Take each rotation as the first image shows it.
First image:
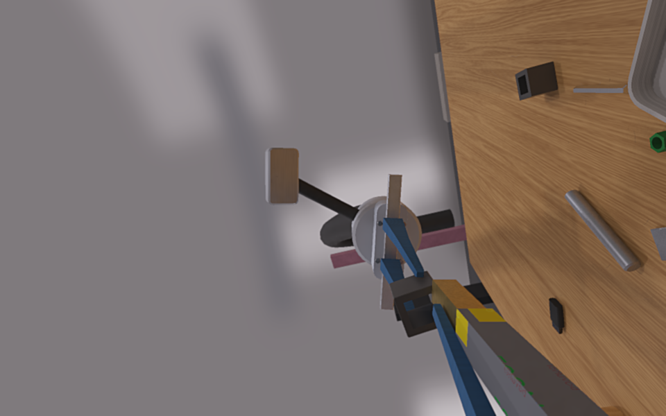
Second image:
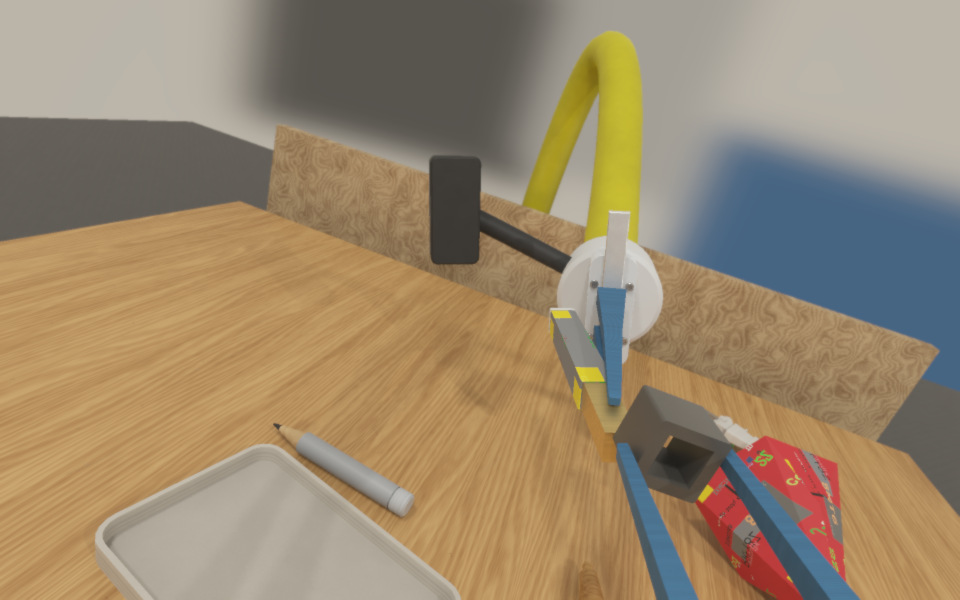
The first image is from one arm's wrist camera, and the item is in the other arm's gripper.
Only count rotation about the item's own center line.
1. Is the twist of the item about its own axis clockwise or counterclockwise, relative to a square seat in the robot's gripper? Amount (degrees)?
23 degrees counterclockwise
